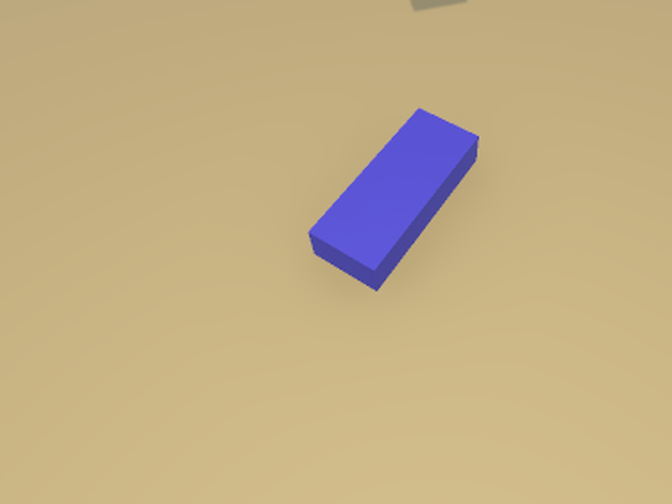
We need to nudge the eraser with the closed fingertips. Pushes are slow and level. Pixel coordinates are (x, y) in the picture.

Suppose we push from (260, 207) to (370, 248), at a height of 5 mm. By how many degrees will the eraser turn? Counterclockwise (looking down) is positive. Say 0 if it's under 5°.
28
